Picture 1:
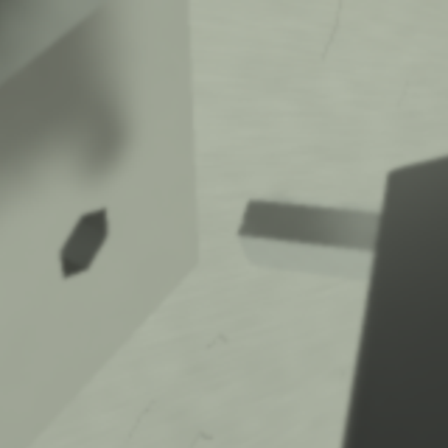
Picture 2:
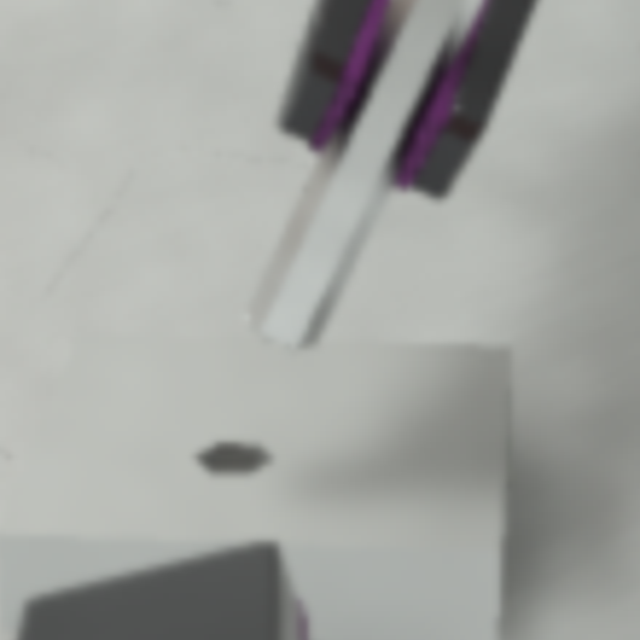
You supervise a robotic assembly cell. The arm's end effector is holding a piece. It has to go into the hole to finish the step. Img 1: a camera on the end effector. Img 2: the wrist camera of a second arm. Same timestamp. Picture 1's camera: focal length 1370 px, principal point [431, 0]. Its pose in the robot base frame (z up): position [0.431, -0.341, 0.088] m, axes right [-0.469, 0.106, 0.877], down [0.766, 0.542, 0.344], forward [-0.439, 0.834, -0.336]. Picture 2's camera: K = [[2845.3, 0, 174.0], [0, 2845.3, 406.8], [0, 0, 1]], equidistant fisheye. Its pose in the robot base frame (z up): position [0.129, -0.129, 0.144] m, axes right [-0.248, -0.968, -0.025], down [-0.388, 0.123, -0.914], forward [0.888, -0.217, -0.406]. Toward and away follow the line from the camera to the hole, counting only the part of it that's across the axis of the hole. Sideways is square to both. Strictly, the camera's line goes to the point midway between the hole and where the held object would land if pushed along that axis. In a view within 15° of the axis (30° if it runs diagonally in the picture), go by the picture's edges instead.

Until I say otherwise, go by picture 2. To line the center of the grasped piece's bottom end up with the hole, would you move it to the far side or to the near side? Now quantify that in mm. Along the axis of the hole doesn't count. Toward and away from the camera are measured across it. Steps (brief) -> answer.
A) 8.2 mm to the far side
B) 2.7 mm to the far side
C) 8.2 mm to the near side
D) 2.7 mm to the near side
Picture 2: tip at [279, 332], hole at [233, 458]
Picture 1: tip at [258, 229], hole at [84, 243]
Let g be the gap along the axis, d the offset away from picture 2's camera, and s the offset to the right in picture 2
s ≈ 5.1 mm
In picture 2 it looks 13.0 mm out along the axis: 0.91 g + 0.42 d = 13.0
In picture 1 it looks -9.6 mm across the axis (down is positive): 0.89 d - 0.45 s = -9.6
Solving: g = 18.1 mm, d = -8.2 mm
Answer: A
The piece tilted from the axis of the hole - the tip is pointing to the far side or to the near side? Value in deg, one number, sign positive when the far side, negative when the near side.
3
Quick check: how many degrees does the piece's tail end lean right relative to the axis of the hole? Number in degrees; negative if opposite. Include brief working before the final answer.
Tip at [279, 332]
30 mm back along its center line: [396, 84]
If it were straight, that would be at [276, 58]
The difference has a component of 120.2 px right
At about 9.92 px/mm, that's 120.2 / 9.92 = 12.1 mm
Its tail end leans asin(12.1 / 30) = 24° that way, so its tip points left
Answer: 24
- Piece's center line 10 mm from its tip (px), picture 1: [331, 237]
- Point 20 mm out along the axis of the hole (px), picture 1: [232, 318]
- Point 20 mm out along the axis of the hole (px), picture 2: [230, 288]
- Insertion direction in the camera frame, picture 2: [0.03, 0.91, 0.41]
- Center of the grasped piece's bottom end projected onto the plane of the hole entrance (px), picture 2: [281, 489]
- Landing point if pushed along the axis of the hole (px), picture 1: [124, 164]
